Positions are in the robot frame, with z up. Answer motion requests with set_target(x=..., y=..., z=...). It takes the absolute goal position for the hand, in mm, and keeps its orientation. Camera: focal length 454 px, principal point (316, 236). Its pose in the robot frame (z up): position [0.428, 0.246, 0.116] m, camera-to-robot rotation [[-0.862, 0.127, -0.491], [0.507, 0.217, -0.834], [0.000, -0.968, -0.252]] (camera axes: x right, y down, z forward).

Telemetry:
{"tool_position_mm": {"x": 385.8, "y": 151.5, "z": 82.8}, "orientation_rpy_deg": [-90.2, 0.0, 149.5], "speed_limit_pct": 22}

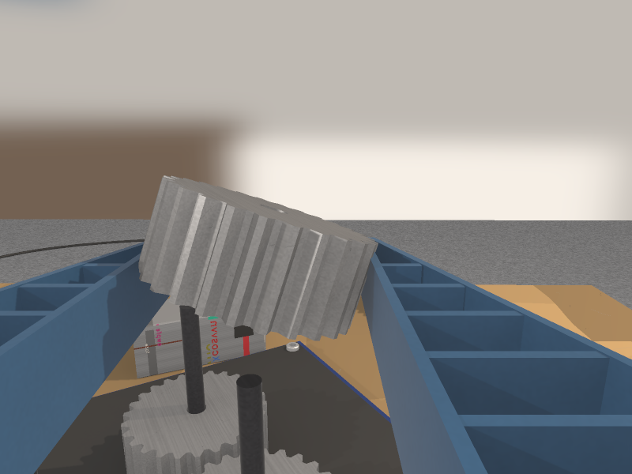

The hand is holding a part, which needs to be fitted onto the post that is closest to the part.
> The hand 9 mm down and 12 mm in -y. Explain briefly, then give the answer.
Now at {"x": 385.8, "y": 151.5, "z": 82.8}
Move by {"x": 0.0, "y": -12.0, "z": -9.0}
x: 385.8 + 0.0 = 385.8
y: 151.5 - 12.0 = 139.5
z: 82.8 - 9.0 = 73.8
Answer: set_target(x=385.8, y=139.5, z=73.8)
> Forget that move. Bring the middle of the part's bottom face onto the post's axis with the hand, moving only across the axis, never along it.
set_target(x=387.2, y=153.7, z=82.8)
